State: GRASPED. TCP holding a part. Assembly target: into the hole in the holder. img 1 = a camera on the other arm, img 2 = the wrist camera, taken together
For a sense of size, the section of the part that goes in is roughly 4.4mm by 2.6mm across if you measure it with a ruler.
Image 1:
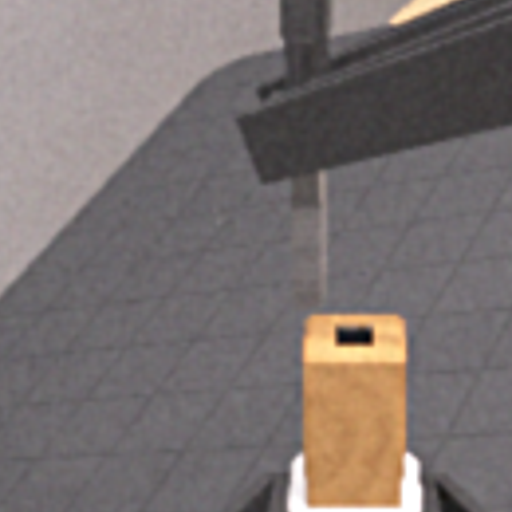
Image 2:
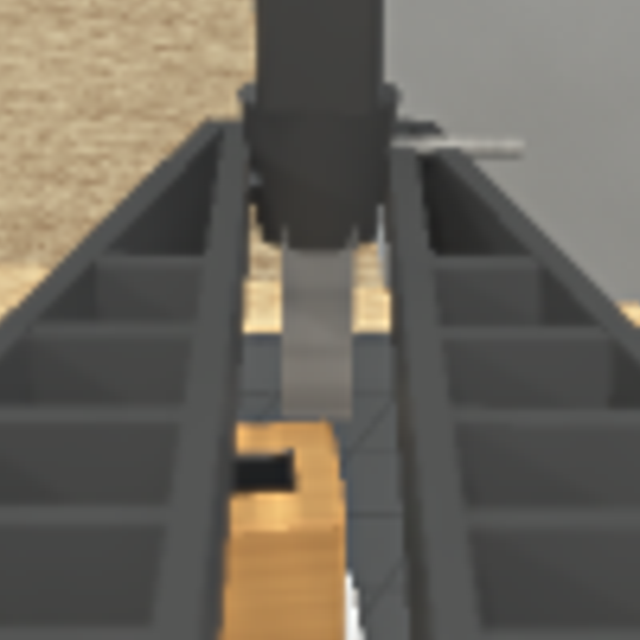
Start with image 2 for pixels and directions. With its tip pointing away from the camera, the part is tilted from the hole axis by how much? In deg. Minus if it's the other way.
0.0
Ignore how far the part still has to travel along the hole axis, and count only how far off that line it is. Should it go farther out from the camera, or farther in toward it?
Farther in toward the camera, 4.5 mm.
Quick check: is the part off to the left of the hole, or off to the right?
It's off to the right.
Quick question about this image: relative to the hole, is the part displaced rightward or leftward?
It's displaced rightward.
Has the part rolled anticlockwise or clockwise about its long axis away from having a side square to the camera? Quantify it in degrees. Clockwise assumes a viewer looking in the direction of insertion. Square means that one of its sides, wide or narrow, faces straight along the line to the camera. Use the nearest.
Unclear from this view: somewhere between 11.0° clockwise and 18.0° anticlockwise. A closer look or another angle would help.
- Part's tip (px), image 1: (310, 302)
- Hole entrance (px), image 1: (354, 335)
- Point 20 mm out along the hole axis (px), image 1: (354, 117)
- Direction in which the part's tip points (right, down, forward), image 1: [0.00, 0.91, 0.42]
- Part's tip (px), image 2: (317, 404)
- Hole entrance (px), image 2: (251, 472)
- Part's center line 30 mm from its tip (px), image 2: (319, 21)
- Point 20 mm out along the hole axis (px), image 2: (247, 228)
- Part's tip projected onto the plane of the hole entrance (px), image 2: (317, 421)
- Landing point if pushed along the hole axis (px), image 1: (310, 317)
